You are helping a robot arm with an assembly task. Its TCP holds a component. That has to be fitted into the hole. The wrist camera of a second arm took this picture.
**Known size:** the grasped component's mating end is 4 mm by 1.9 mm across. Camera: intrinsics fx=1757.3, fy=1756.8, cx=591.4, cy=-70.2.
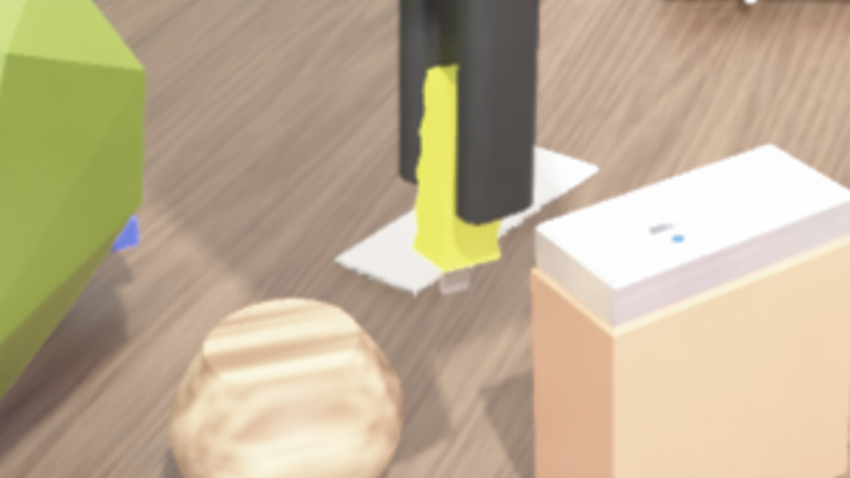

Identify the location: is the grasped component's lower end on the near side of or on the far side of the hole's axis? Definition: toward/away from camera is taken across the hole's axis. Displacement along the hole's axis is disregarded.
Near side
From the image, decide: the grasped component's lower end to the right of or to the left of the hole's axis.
Left
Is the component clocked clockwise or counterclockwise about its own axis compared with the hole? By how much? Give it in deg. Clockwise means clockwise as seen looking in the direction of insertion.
Unclear from this view: somewhere between 19° clockwise and 23° counterclockwise. A closer look or another angle would help.
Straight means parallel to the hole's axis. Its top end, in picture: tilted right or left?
right
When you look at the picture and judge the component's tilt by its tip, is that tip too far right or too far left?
The tip is too far left.
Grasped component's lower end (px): (452, 288)
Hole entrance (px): (660, 227)
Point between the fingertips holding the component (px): (465, 191)
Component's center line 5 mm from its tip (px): (455, 253)
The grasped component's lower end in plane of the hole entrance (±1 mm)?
Yes
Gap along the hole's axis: 0.9 mm
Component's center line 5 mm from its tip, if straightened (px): (451, 255)
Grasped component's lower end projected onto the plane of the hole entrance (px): (452, 294)
